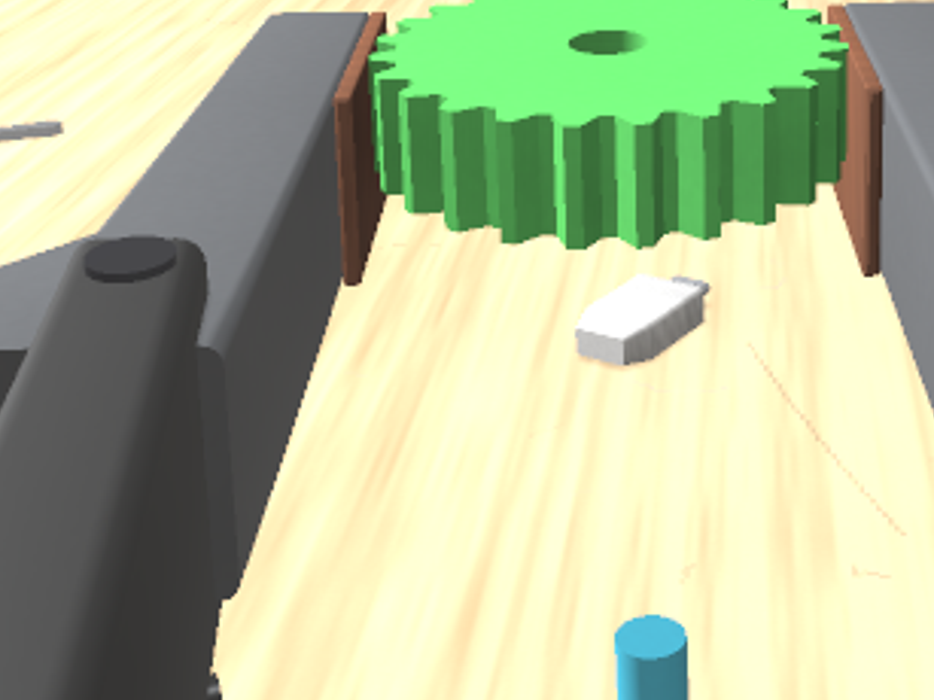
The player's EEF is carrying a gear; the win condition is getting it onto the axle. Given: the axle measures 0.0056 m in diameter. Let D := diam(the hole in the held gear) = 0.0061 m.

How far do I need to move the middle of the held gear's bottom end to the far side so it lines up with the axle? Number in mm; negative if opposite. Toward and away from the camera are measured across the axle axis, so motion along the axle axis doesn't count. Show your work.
Lower end at (611, 151), axle at (650, 636)
Gap along the axis ≈ 37.2 mm
Pushed straight on, it lands at (630, 592)
Its miss has a component of 45.3 px to the far side
Scale that way ≈ 7.48 px/mm
Offset = 45.3 / 7.48 = 6.1 mm
=> -6.1

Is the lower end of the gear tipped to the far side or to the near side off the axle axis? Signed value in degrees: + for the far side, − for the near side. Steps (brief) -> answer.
If it were straight, the gear would be seen about 71° from end-on
It's seen about 69° from end-on
Its upper end leans 71 - 69 = 2° to the near side, so its lower end points to the far side
=> 2

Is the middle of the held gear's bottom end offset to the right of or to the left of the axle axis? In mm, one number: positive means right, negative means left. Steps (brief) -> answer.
Lower end at (611, 151), axle at (650, 636)
Gap along the axis ≈ 37.2 mm
Pushed straight on, it lands at (630, 592)
Its miss has a component of 18.7 px left
Scale that way ≈ 12.68 px/mm
Offset = 18.7 / 12.68 = 1.5 mm
=> -1.5
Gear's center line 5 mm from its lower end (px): (609, 89)
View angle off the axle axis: 56 deg
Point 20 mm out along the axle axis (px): (640, 395)
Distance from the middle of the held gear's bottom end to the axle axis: 6.2 mm
